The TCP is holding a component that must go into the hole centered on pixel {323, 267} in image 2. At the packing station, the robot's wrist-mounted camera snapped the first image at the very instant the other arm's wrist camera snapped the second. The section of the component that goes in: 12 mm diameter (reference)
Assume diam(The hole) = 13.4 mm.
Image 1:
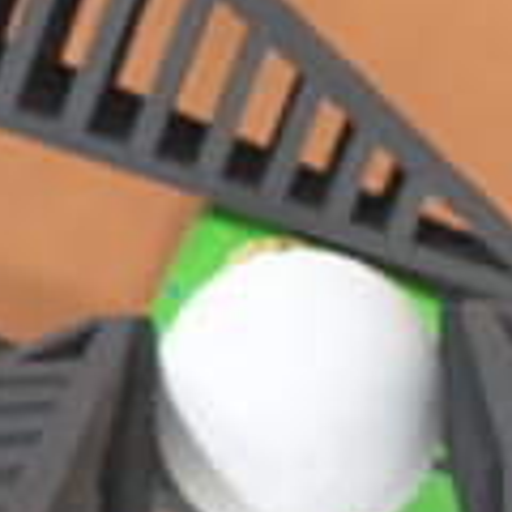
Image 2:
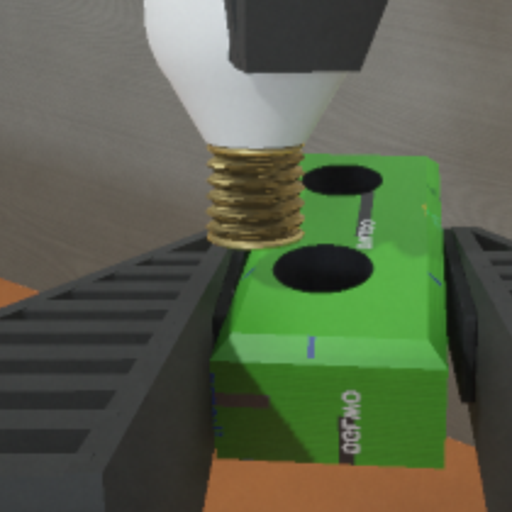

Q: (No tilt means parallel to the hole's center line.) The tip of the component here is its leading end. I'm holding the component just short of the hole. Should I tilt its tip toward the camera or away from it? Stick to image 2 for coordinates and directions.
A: Away from the camera.
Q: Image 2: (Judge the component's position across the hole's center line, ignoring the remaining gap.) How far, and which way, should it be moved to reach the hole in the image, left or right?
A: 8.4 mm right
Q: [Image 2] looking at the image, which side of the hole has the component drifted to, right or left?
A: left
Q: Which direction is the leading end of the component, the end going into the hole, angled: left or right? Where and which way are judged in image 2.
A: left
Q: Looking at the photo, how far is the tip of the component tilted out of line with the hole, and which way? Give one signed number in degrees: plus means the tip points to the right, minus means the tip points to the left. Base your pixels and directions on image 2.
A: -2.1°
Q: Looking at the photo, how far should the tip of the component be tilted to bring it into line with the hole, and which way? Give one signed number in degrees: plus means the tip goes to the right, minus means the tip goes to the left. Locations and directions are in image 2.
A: 2.1°
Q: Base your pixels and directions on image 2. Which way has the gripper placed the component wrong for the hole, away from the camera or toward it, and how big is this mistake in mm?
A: Toward the camera, 6.1 mm.
